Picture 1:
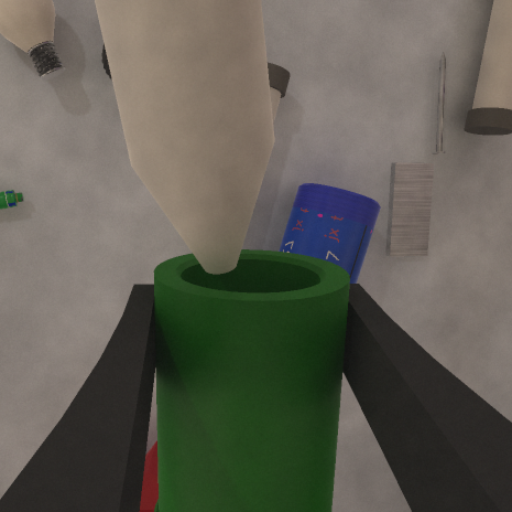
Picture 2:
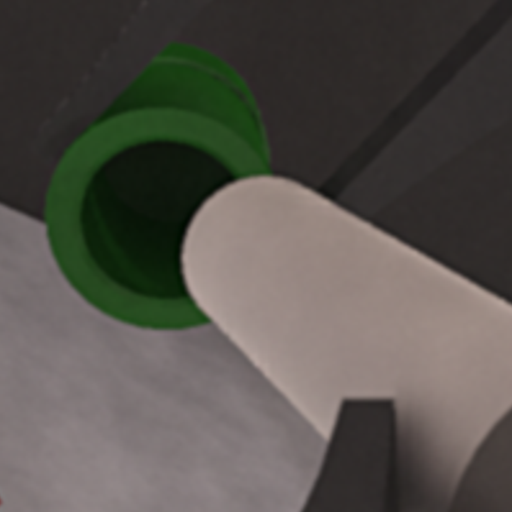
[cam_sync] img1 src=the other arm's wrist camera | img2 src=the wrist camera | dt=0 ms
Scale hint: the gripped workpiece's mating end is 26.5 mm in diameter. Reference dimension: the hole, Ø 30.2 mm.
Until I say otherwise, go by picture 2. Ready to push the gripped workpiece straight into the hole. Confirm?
Not yet. Swing the gripped workpiece's rear end 14 degrees to the left, pivoting on its tip. Shift the gripped workpiece 10 mm to the left. Then guide it straight in.
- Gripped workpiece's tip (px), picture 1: (220, 266)
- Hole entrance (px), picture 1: (249, 270)
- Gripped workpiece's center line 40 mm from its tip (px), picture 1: (186, 57)
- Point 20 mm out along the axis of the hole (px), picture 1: (252, 177)
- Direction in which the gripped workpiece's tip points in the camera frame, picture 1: [0.17, 0.89, 0.42]
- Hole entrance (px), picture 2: (166, 223)
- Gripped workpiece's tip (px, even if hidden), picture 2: (222, 224)
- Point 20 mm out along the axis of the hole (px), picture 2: (164, 252)
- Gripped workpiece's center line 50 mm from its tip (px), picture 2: (317, 298)
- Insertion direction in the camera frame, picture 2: [-0.22, -0.34, 0.91]
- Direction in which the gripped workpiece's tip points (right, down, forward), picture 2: [-0.45, -0.31, 0.84]
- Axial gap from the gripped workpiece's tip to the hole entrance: 3 mm
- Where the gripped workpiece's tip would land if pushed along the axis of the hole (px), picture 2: (222, 220)
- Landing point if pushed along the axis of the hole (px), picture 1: (220, 279)
